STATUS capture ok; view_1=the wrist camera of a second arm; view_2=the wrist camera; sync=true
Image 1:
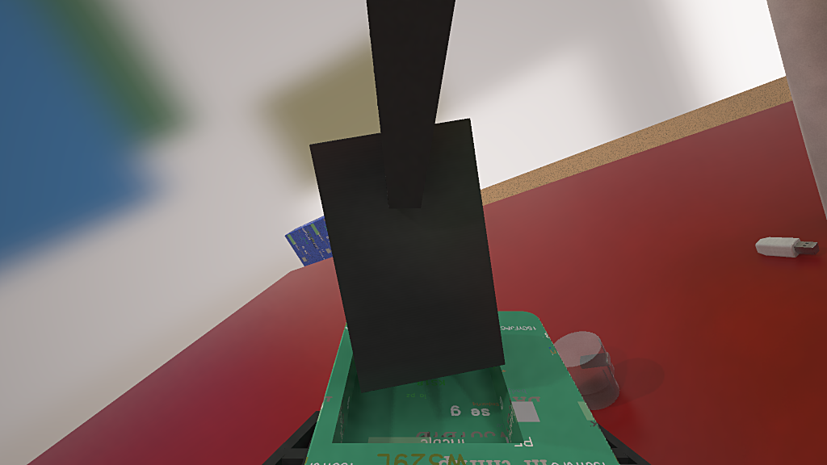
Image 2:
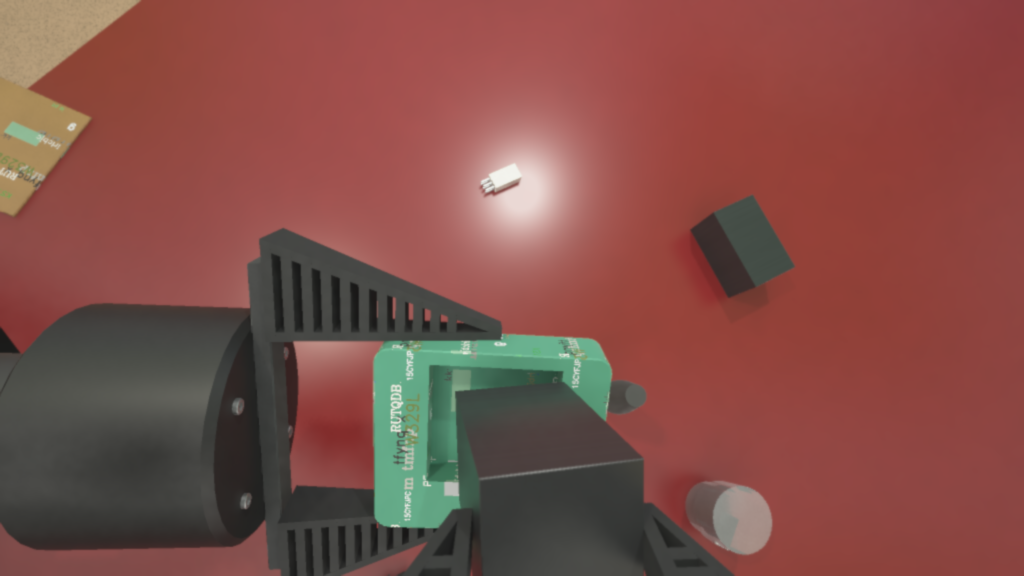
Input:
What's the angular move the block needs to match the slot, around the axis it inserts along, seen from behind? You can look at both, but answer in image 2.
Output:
4 degrees clockwise
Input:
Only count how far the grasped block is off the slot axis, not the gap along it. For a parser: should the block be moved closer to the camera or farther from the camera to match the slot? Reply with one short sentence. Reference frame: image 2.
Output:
It should be moved closer to the camera.
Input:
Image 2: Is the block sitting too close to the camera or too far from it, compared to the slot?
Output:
Too far
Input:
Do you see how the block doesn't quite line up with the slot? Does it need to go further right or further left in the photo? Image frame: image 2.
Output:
It needs to go further left.
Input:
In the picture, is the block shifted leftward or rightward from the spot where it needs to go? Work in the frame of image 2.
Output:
It's shifted rightward.
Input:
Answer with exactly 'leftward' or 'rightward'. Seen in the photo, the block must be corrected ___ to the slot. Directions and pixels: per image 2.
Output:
leftward
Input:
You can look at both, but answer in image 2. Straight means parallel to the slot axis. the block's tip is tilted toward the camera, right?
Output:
no
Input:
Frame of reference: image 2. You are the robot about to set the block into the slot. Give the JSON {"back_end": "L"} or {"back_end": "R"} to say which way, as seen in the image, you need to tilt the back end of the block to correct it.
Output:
{"back_end": "L"}
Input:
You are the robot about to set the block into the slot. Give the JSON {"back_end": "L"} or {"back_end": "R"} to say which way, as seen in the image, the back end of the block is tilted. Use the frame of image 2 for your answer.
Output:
{"back_end": "R"}
